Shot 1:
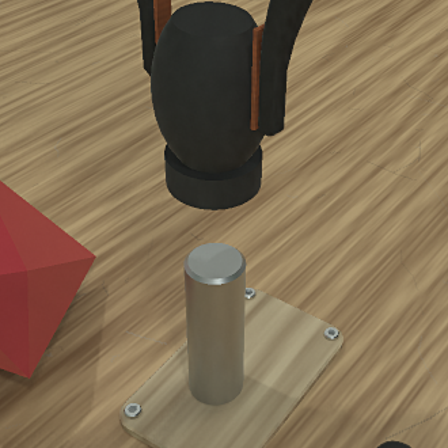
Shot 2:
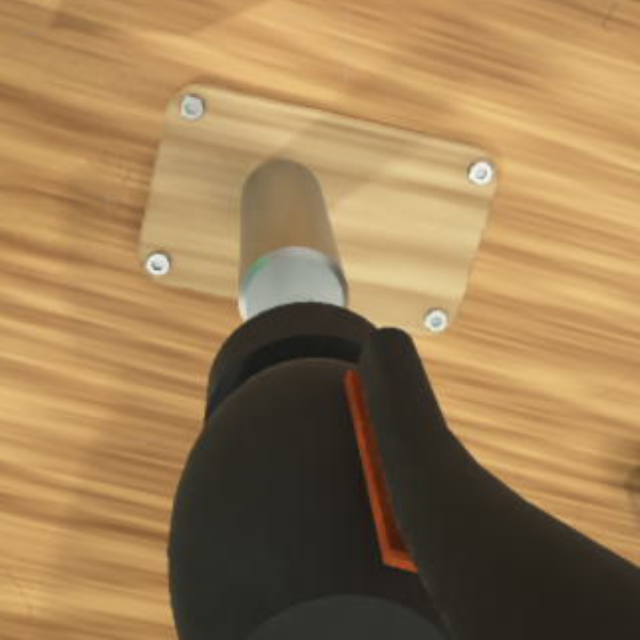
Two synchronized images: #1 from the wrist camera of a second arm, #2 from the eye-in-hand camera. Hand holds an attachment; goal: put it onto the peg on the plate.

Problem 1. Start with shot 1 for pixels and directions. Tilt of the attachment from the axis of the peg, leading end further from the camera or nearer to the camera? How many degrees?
0°
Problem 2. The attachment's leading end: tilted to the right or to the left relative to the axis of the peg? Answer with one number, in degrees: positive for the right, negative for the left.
0
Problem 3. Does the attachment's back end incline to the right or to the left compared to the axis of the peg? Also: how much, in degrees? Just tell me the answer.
0°
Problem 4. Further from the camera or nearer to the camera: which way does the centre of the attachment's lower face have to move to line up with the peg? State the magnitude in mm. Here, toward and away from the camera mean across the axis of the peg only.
nearer, 0.1 mm
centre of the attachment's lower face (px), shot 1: [214, 181]
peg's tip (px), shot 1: [215, 260]
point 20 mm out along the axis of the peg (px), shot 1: [214, 208]
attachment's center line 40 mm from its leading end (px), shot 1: [212, 50]
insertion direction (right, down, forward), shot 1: [-0.10, 0.76, 0.64]
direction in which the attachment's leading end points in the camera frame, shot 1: [-0.10, 0.76, 0.64]
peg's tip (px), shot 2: [294, 301]
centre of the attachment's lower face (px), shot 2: [305, 391]
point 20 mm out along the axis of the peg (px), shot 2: [301, 358]
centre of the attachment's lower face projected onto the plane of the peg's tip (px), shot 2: [294, 301]
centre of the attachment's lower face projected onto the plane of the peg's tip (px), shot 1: [214, 260]
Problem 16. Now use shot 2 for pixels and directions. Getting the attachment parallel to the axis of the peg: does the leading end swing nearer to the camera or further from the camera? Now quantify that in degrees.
0°
